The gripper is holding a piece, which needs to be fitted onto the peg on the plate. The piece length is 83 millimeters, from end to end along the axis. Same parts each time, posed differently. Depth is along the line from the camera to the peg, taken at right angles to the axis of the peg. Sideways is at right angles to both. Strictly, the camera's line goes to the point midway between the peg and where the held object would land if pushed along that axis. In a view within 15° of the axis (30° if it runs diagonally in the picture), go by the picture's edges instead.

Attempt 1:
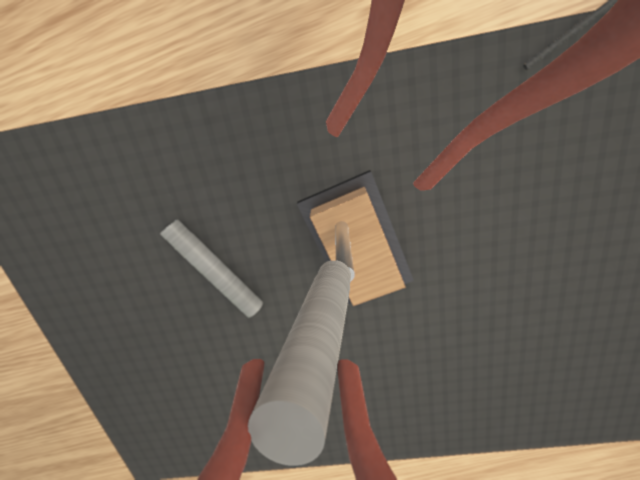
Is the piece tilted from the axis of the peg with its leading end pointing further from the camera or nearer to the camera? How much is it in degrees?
Further, 8.5°

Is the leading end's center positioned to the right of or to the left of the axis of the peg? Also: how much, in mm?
Left, 4.6 mm

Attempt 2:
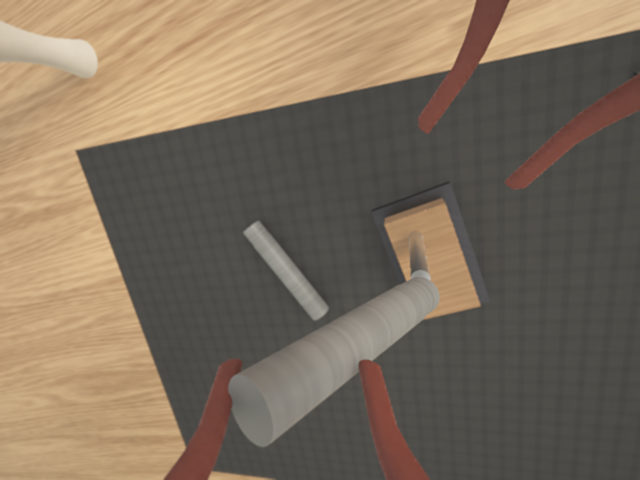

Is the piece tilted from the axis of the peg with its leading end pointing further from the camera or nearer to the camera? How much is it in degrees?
Further, 11.5°

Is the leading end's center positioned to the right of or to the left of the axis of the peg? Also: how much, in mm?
Left, 0.2 mm

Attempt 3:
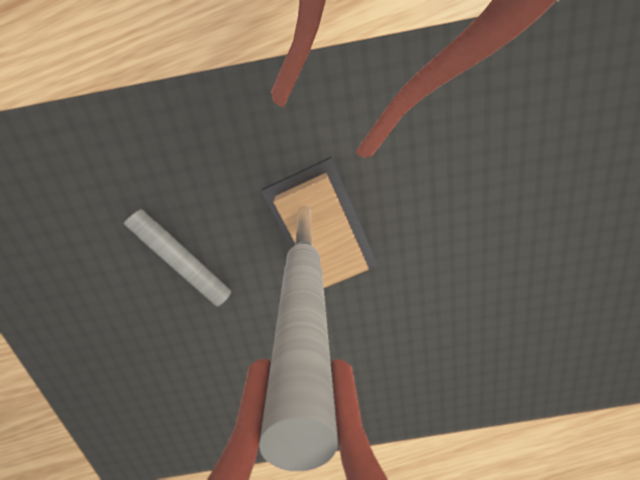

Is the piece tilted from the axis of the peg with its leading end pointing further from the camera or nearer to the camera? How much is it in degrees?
0.0°

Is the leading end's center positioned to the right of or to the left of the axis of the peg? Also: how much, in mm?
0.0 mm

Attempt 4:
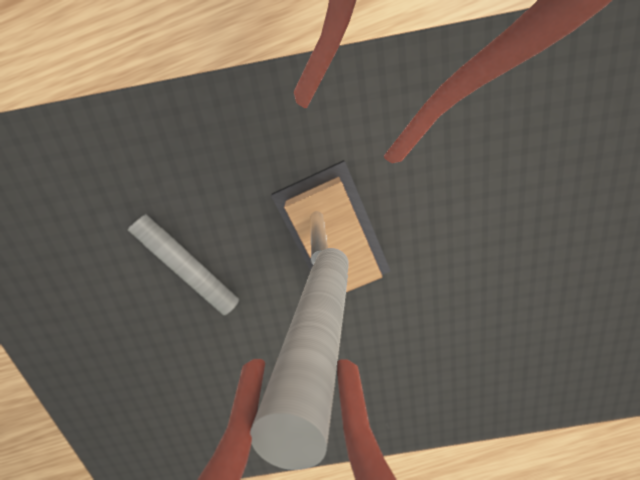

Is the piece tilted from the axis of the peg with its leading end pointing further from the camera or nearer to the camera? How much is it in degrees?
Further, 2.6°

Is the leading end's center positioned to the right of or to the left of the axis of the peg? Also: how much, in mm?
Right, 4.7 mm

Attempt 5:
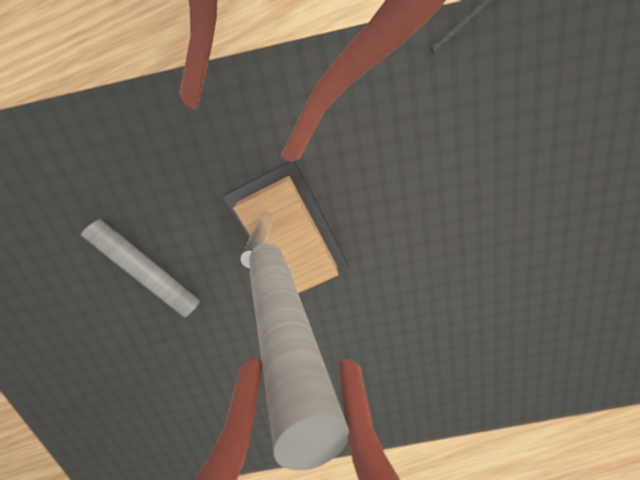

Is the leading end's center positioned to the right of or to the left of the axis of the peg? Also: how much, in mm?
Right, 6.1 mm

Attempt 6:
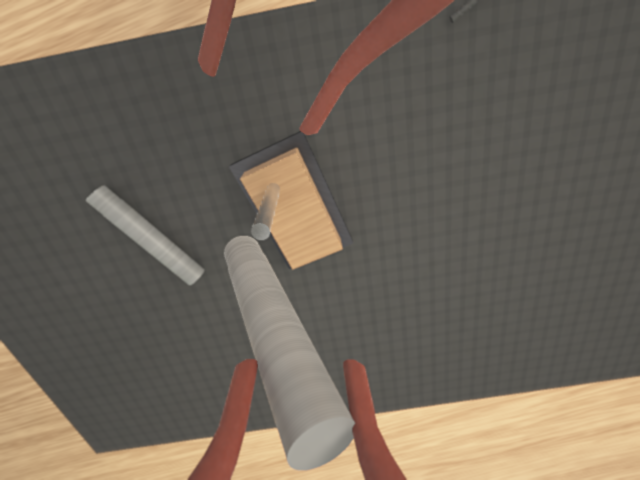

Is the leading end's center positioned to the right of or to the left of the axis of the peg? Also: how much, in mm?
Left, 4.6 mm

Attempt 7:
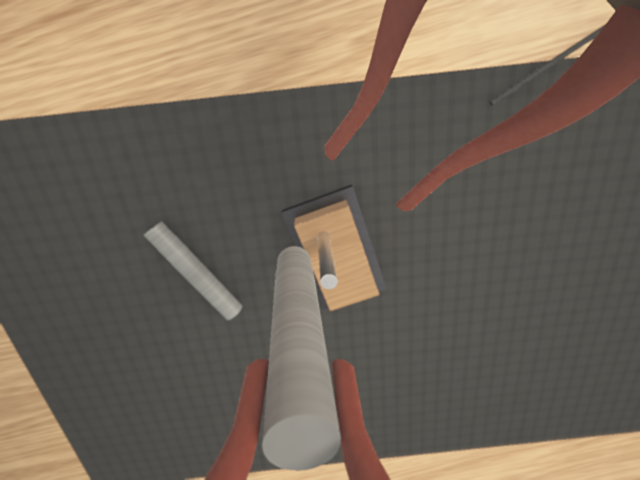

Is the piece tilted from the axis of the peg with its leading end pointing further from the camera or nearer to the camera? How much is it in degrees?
Further, 1.1°

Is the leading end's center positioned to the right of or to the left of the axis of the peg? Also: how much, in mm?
Left, 15.4 mm

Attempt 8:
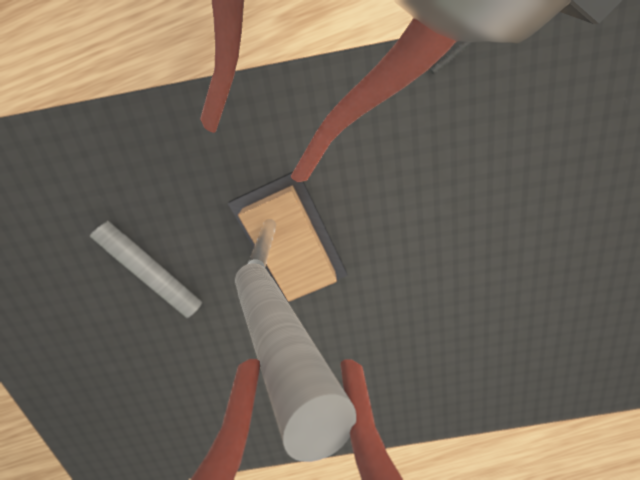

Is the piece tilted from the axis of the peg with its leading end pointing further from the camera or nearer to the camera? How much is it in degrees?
Further, 13.4°

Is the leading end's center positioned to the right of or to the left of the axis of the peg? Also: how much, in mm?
0.0 mm
